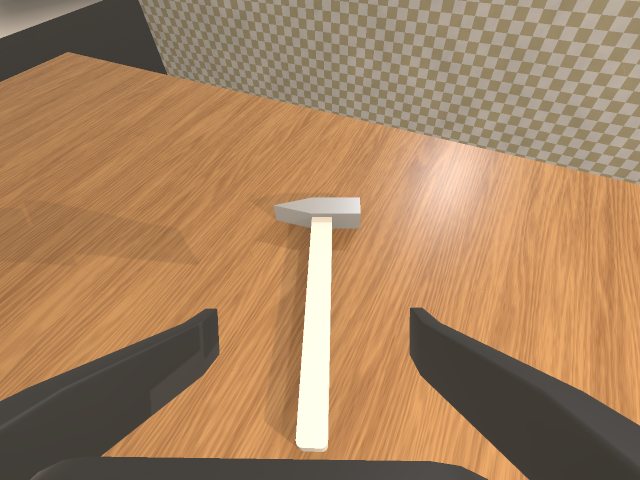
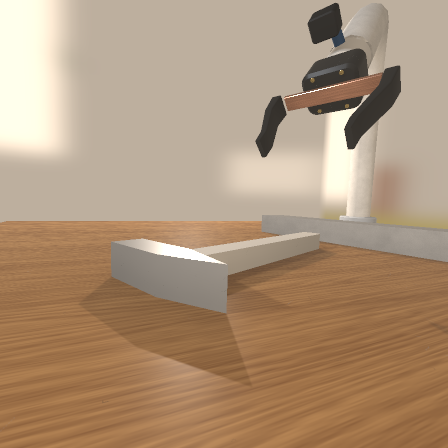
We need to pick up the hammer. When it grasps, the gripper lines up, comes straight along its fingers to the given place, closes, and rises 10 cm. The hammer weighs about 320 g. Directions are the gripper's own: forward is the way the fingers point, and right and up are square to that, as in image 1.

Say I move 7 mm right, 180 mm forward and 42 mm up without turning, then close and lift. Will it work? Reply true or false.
true

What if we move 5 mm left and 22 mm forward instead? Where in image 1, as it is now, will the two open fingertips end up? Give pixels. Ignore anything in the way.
(222, 316) and (389, 316)

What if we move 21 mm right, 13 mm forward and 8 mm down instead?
(267, 337) and (444, 337)
